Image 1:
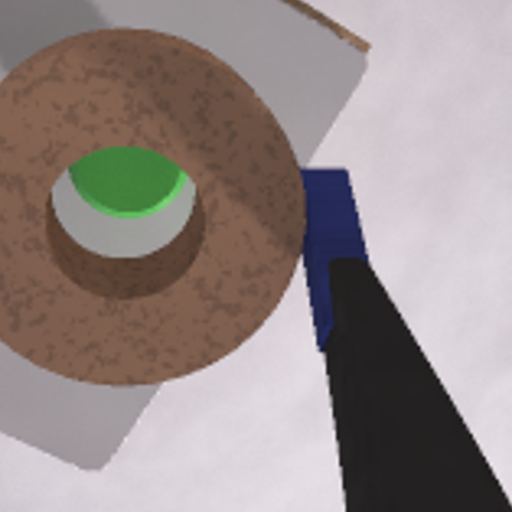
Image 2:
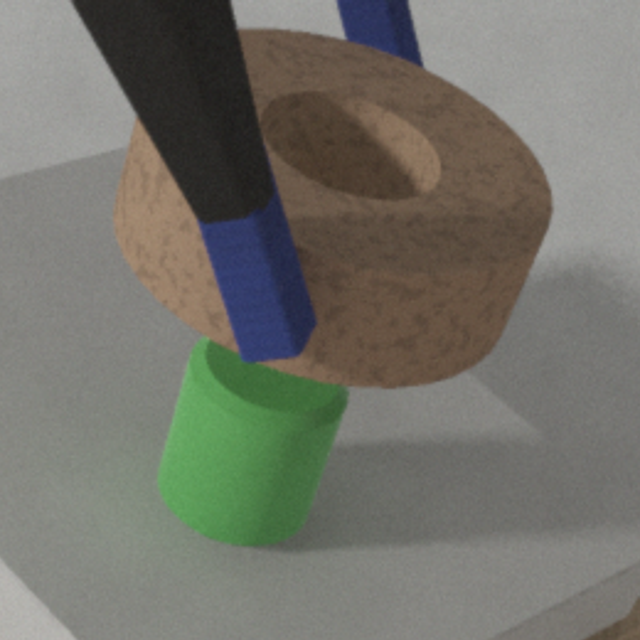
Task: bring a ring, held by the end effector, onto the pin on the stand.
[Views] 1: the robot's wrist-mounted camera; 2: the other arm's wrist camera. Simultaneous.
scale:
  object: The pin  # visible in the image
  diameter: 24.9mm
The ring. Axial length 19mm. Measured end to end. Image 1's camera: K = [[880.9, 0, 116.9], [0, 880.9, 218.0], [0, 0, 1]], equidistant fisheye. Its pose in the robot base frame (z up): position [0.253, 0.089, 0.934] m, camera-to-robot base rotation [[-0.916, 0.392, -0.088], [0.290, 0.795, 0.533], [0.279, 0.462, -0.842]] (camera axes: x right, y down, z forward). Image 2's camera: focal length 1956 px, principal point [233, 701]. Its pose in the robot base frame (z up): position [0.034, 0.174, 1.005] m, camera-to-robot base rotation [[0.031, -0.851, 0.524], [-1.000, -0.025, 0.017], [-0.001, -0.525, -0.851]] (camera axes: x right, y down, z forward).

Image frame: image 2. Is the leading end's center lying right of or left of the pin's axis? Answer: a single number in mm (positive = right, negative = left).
+0.7
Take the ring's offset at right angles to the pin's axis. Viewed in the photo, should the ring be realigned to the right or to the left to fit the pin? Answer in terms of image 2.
Left
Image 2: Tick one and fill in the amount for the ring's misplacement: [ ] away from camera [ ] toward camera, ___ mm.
Away from camera, 1.5 mm
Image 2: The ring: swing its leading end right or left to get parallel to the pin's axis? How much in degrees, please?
1.3° right
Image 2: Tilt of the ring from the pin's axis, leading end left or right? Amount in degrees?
1.3° left
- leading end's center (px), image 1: [123, 191]
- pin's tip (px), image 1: [129, 163]
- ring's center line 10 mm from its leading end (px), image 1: [123, 208]
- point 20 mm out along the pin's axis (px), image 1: [132, 194]
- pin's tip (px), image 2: [273, 366]
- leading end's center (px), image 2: [312, 257]
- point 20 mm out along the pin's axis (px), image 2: [307, 257]
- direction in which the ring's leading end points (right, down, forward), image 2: [-0.26, 0.67, 0.70]
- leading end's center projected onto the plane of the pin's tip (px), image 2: [279, 362]
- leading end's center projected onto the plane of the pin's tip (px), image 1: [121, 161]
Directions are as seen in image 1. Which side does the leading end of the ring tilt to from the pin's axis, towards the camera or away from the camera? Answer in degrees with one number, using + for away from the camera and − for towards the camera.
+1.2
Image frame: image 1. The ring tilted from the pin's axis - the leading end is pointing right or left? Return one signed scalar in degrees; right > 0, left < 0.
+0.7
